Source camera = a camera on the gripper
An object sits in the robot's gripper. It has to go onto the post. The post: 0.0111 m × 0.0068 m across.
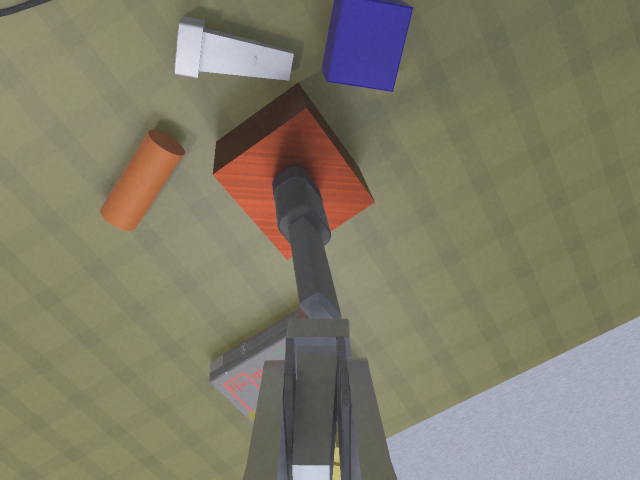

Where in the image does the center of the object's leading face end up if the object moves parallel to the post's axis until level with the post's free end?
[314, 320]

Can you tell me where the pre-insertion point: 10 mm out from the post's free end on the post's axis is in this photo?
[326, 340]

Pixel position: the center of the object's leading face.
[319, 351]

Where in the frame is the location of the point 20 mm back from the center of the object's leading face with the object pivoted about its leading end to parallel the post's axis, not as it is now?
[331, 415]

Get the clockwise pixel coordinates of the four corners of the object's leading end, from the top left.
[288, 317], [349, 317], [349, 384], [291, 384]

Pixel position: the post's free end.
[321, 315]

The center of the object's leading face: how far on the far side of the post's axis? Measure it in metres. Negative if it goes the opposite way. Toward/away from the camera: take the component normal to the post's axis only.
0.001

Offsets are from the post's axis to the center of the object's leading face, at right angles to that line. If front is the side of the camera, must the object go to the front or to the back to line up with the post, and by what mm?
To the front, 1 mm.

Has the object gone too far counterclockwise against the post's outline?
No

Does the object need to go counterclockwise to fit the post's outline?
Yes

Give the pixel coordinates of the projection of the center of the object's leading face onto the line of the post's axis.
[327, 346]

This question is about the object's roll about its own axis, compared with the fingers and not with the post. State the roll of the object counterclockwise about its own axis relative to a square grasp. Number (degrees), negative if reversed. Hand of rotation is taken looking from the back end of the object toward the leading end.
-0.1

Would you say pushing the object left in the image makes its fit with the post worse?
Yes

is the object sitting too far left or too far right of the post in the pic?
too far left

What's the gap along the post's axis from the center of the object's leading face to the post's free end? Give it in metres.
0.012 m

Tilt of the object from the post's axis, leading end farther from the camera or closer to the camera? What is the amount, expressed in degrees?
8.4° farther

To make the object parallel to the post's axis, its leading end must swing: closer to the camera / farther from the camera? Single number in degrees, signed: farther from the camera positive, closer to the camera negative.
-8.4

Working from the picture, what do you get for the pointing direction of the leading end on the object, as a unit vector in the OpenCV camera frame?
[0.03, -0.37, 0.93]

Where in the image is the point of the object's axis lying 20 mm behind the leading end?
[316, 406]
